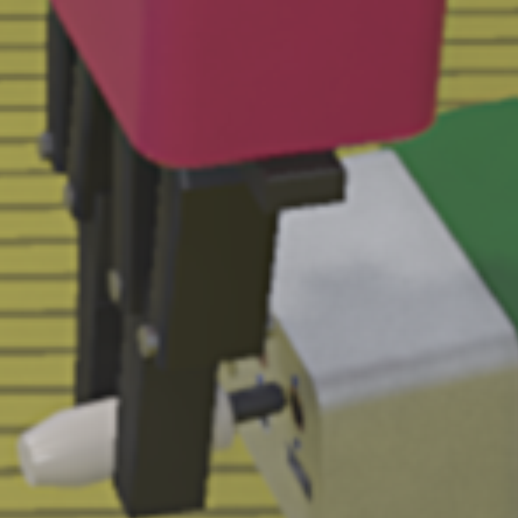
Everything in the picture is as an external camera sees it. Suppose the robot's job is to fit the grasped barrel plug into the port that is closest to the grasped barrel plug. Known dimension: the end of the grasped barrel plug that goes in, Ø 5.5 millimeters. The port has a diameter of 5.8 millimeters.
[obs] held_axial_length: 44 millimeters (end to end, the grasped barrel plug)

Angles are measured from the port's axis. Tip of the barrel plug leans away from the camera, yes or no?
Yes
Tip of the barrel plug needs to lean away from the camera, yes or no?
No
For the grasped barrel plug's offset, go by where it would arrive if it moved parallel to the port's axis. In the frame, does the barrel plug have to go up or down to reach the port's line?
It has to go down in the frame.
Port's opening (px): (296, 409)
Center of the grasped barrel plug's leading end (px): (281, 395)
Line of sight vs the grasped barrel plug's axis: 71°
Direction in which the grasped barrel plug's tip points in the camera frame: [0.91, -0.21, 0.36]
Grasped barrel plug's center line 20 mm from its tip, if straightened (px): (163, 423)
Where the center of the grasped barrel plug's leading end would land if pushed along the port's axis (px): (293, 393)
